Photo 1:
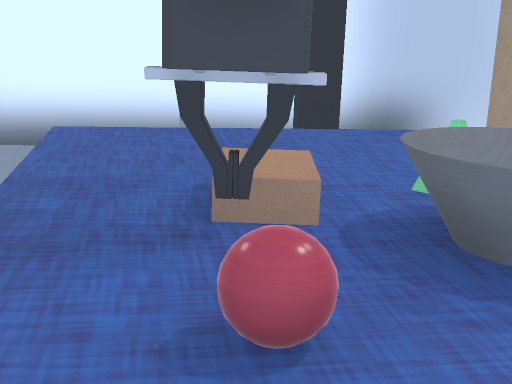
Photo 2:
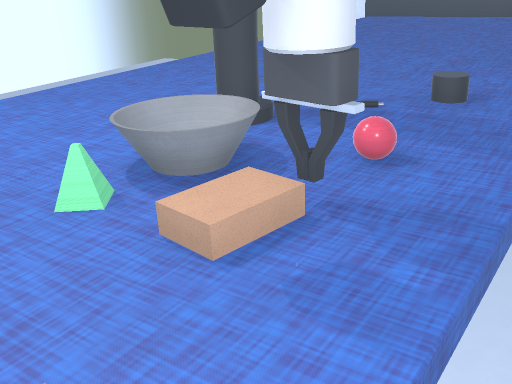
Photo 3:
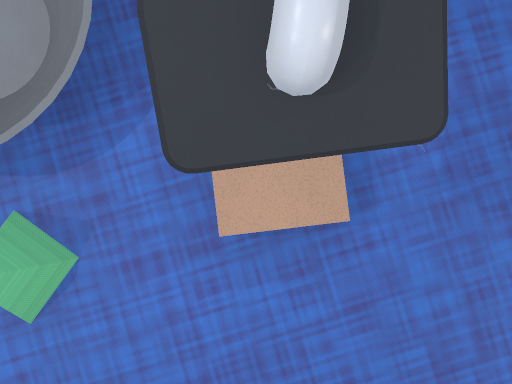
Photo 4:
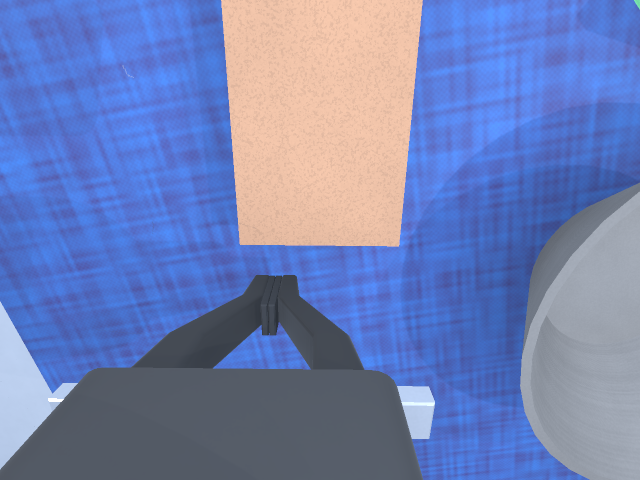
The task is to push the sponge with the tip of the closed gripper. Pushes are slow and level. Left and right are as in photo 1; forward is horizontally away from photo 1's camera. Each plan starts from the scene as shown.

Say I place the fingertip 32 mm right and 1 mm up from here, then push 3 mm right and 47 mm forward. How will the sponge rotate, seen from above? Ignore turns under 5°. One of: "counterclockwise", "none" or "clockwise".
counterclockwise

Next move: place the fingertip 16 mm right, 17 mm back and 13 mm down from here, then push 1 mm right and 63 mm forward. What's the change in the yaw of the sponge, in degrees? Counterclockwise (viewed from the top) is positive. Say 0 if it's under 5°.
0

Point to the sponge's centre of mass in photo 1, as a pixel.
(265, 182)

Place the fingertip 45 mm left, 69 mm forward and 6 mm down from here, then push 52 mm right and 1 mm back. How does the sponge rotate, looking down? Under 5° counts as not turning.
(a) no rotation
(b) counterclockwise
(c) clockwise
a

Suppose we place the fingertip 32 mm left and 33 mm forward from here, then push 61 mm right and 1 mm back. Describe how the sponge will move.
It slides, and turns counterclockwise by about 40° (seen from above).

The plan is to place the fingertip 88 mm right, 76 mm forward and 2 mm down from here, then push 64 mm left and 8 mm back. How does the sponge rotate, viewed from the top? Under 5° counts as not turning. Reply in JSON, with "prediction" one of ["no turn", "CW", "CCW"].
{"prediction": "no turn"}

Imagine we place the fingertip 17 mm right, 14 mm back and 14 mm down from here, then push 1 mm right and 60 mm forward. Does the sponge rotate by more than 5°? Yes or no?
No

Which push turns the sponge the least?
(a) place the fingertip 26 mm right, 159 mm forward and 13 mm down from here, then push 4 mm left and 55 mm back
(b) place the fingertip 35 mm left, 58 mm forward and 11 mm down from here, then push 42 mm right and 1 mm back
(a)

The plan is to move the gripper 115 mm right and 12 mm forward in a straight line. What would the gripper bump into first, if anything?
The bowl

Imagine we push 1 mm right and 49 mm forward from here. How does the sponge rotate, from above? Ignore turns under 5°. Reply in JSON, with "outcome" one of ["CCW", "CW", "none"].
{"outcome": "CW"}
